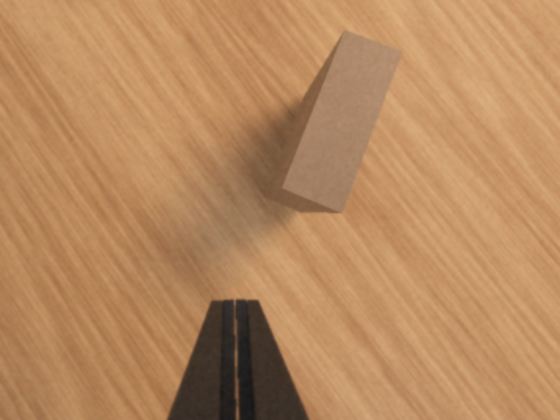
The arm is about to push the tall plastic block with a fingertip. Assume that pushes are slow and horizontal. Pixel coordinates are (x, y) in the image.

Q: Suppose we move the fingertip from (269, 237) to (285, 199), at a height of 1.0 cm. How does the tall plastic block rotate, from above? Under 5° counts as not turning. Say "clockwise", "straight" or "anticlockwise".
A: straight
